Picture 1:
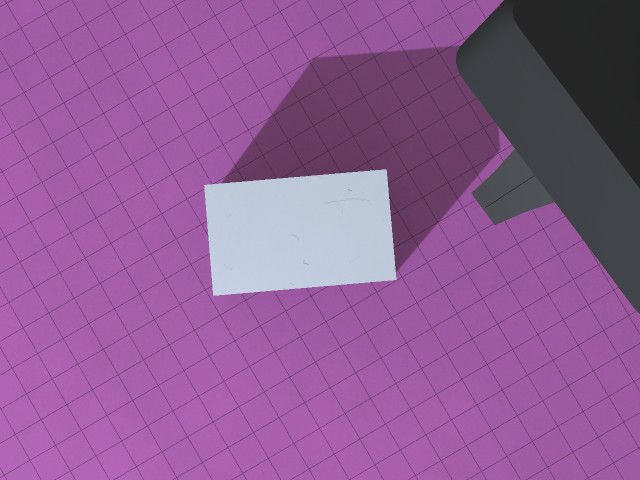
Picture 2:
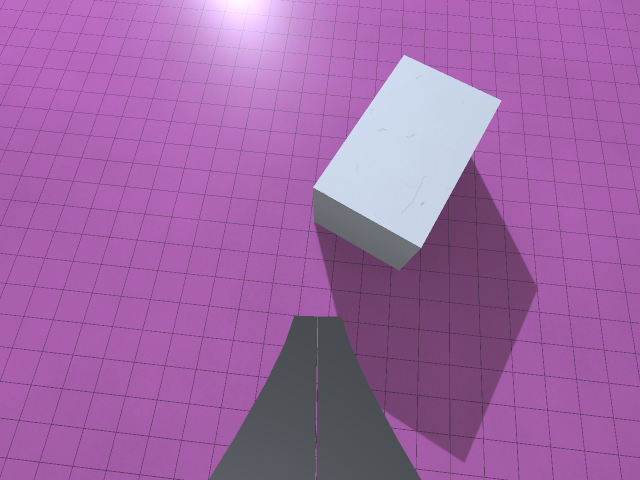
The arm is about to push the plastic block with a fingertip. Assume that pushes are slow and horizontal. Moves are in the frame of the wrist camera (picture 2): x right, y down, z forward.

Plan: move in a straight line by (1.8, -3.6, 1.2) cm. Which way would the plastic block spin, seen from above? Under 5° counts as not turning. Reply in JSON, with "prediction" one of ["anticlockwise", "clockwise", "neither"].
{"prediction": "neither"}

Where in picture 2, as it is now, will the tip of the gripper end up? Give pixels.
(377, 205)

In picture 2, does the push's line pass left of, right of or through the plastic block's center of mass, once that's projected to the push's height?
Through it
